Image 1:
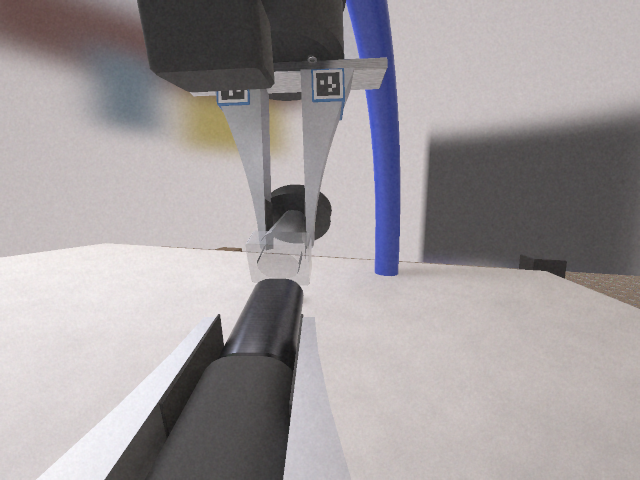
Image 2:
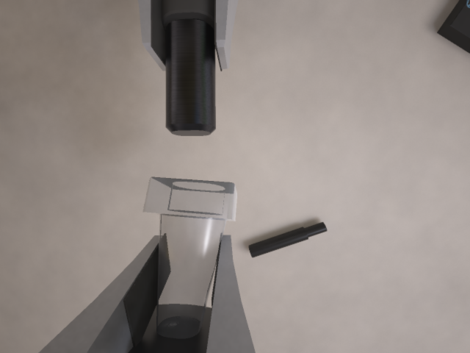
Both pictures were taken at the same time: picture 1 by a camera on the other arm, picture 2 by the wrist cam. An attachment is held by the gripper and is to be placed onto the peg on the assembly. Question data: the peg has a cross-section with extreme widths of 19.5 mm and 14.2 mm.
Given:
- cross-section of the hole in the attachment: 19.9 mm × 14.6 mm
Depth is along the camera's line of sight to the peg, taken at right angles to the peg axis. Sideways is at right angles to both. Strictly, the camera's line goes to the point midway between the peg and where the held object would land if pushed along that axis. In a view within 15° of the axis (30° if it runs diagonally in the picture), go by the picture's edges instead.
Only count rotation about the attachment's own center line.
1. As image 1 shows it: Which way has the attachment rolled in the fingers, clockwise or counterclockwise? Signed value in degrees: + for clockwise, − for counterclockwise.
2
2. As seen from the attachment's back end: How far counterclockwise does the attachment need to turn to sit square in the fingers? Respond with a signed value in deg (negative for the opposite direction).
-2
